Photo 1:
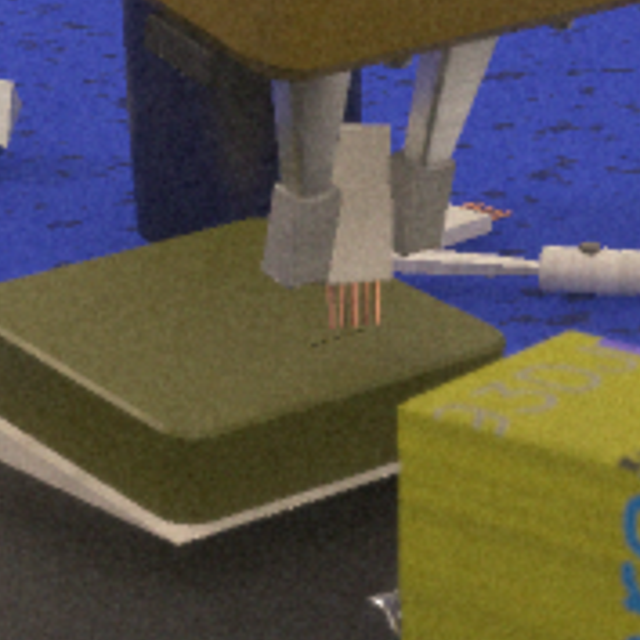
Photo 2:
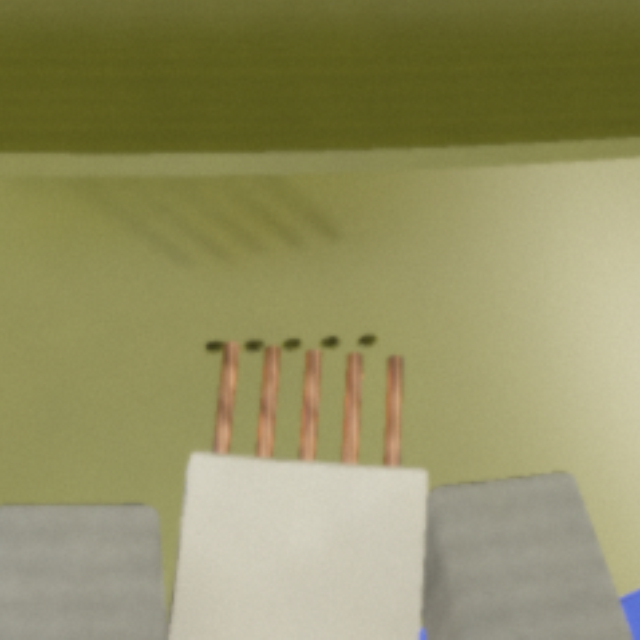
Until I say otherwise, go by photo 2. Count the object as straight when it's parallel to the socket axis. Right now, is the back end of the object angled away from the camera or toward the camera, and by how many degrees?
Away from the camera, 13.5 degrees

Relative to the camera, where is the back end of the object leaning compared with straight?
Away from the camera

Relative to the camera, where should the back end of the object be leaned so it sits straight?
Toward the camera

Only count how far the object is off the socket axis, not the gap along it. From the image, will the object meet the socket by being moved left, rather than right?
Yes

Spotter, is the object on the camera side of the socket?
Yes

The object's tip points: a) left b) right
b
